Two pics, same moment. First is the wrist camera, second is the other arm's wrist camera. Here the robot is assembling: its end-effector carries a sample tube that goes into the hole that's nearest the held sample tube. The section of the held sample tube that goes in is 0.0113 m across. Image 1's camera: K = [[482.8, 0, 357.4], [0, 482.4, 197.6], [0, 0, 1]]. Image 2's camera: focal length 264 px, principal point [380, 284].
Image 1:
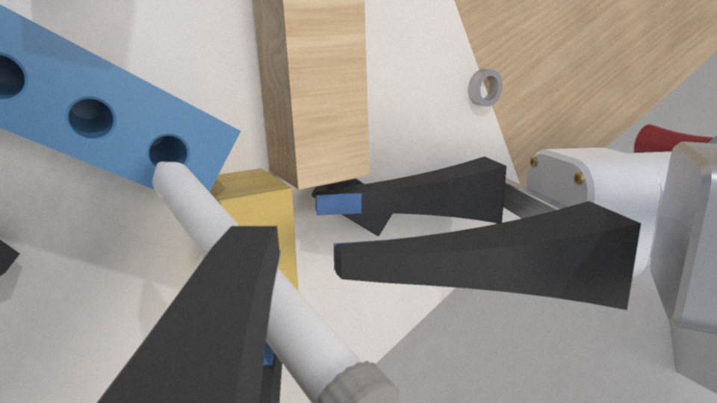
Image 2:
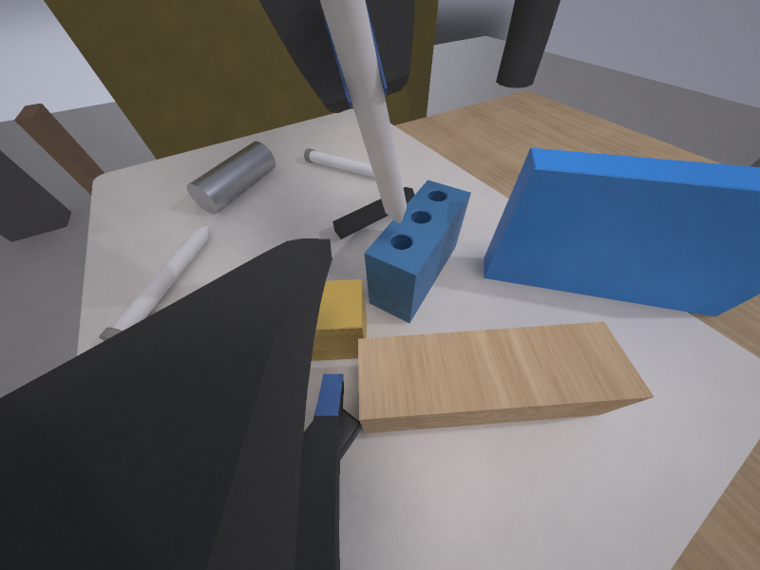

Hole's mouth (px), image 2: [401, 240]
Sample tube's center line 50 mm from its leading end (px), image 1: [227, 247]
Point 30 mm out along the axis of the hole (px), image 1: [187, 174]

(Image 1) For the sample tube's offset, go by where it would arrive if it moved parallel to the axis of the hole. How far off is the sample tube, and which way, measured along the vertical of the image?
1.3 mm toward the bottom

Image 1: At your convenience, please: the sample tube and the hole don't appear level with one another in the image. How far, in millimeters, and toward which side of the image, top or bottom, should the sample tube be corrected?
Toward the top, 1.3 mm
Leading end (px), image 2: [399, 221]

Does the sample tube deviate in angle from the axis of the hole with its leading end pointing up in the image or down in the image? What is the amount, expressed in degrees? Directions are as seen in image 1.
Up, 12.4°
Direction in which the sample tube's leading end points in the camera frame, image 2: [0.23, 0.47, 0.85]
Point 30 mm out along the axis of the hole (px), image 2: [404, 193]
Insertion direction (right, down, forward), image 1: [-0.50, -0.27, 0.82]
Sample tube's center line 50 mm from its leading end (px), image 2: [376, 131]
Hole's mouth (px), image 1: [168, 154]
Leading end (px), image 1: [161, 166]
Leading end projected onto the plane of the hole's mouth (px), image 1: [155, 159]
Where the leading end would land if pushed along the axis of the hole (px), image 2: [398, 235]

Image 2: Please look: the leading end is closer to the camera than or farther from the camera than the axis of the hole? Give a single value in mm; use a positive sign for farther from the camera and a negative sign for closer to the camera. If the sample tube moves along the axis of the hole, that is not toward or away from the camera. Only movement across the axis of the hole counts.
4.1
